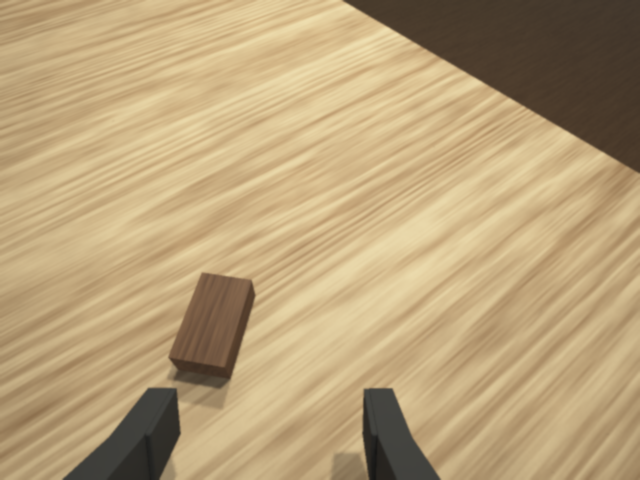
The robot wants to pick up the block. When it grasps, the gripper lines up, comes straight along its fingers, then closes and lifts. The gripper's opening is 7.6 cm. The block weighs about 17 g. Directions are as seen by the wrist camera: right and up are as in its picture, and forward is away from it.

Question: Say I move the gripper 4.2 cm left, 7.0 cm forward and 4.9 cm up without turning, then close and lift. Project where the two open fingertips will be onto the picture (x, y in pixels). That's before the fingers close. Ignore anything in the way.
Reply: [147, 277] and [278, 278]

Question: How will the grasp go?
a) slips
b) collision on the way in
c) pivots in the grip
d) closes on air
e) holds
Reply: e
